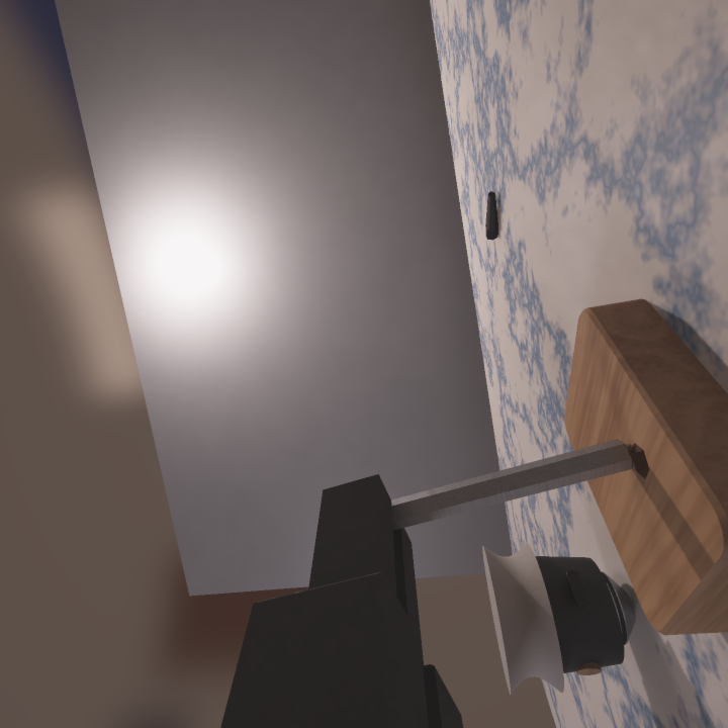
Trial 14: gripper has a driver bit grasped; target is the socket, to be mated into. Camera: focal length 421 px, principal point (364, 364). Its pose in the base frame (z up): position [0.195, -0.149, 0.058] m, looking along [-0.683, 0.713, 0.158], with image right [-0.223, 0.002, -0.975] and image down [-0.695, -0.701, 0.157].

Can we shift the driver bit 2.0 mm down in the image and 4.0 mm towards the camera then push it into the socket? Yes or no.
No. Swing the driver bit's tail end 9 deg up in the image and 4 deg towards the camera, pivoting on its tip. Twist it 6 deg clockwise, as seen from its tail end. Then make that move, and guide it straight in.
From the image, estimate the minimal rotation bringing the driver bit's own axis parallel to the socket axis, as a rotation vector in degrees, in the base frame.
[-5, 8, 0]
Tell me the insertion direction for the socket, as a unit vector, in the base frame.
[0.00, 0.00, -1.00]
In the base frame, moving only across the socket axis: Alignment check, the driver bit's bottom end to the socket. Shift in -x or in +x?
+x
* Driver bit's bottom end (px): (626, 453)
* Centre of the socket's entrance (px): (639, 460)
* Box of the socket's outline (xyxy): [631, 443, 649, 478]
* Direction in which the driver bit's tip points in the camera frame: [0.93, -0.31, -0.18]
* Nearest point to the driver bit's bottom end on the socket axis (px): (635, 461)
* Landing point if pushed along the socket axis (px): (630, 452)
